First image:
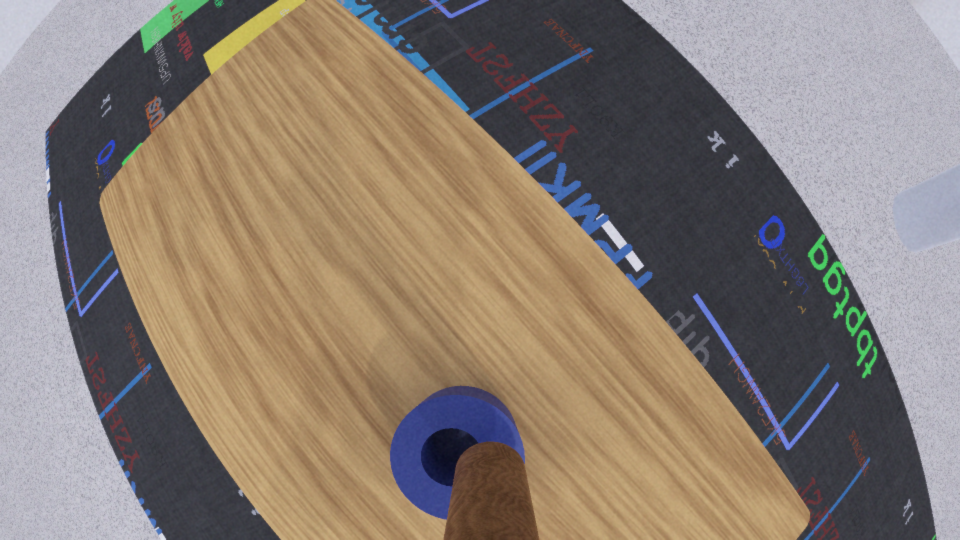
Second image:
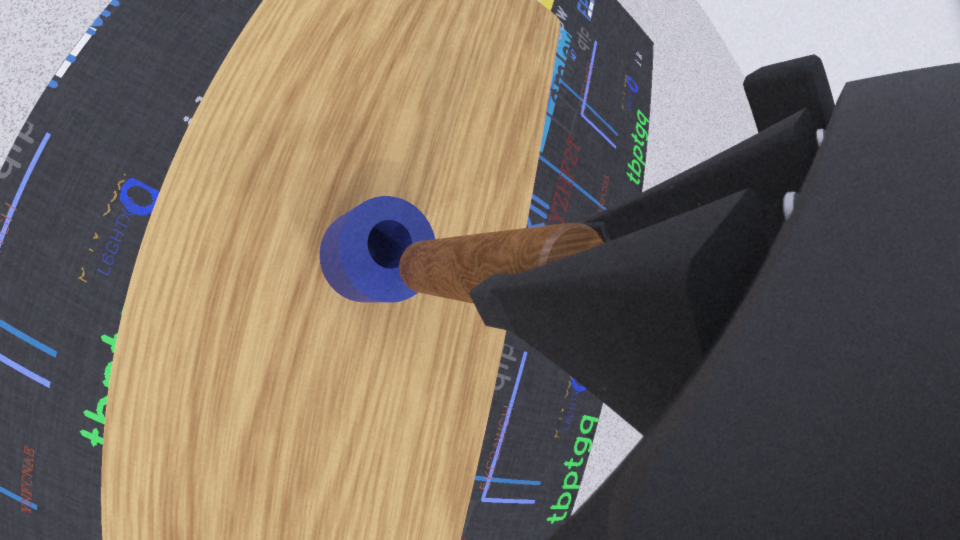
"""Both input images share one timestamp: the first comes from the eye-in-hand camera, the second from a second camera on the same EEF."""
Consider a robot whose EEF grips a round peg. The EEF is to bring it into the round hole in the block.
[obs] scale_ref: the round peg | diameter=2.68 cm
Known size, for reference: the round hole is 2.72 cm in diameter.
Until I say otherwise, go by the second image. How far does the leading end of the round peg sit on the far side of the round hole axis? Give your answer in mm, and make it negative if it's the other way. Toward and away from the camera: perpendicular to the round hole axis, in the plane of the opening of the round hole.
6

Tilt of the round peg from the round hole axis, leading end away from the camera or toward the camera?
away

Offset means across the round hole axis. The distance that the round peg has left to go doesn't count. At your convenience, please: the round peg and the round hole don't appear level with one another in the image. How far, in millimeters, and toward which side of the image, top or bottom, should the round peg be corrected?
Toward the top, 16 mm

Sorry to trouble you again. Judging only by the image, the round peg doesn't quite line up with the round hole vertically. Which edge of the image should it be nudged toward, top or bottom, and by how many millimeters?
Top, 16 mm

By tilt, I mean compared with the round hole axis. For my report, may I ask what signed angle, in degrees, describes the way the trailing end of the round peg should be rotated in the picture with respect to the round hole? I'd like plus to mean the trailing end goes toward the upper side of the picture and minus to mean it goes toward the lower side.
+3°
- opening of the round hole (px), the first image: x=451, y=457
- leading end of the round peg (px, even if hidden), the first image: x=490, y=471
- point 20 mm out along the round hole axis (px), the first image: x=447, y=471
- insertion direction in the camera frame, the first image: [0.02, 0.18, 0.98]
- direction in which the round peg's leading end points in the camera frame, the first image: [0.02, 0.02, 1.00]
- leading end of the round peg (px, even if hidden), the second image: x=423, y=266
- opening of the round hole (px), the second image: x=390, y=244
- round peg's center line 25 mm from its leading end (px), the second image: x=442, y=267
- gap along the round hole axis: 21 mm
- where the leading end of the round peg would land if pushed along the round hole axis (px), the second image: x=405, y=269
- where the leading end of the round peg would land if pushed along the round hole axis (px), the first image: x=490, y=457

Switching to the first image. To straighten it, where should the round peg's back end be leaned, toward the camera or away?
It should be leaned toward the camera.

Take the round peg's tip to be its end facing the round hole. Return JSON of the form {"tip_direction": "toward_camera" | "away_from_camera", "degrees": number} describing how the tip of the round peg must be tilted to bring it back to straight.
{"tip_direction": "away_from_camera", "degrees": 9}
